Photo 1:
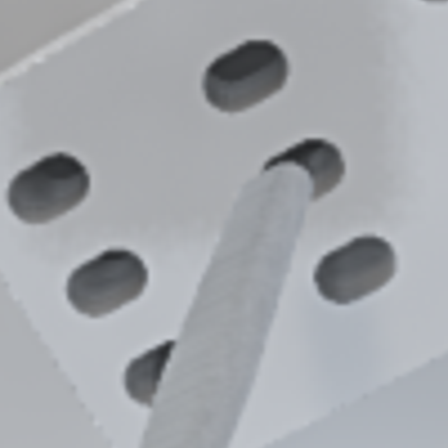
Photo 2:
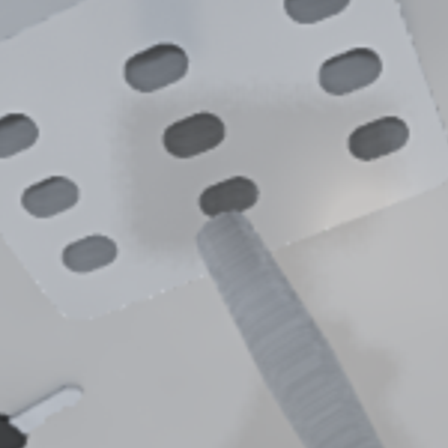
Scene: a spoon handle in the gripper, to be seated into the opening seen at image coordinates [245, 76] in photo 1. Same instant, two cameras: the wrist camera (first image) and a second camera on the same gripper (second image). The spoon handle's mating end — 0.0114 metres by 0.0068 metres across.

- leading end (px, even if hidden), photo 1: (279, 181)
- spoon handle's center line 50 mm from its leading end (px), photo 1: (211, 368)
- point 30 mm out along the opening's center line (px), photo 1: (248, 106)
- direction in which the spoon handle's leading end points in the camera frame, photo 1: [0.18, -0.58, 0.80]
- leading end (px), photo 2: (217, 225)
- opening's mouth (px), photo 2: (228, 197)
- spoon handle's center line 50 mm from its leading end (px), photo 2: (293, 357)
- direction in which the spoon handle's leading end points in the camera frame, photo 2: [-0.22, -0.44, 0.87]
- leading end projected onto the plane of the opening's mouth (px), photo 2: (213, 155)
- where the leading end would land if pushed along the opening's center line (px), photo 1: (272, 145)

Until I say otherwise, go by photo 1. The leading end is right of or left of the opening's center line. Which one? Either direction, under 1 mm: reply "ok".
right

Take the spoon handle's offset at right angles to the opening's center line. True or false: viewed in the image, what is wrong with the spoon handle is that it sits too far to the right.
True

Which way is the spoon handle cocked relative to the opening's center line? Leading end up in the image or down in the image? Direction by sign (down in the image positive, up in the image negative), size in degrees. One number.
-12

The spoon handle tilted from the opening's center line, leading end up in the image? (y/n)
yes

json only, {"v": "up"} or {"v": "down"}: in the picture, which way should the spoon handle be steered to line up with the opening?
{"v": "up"}
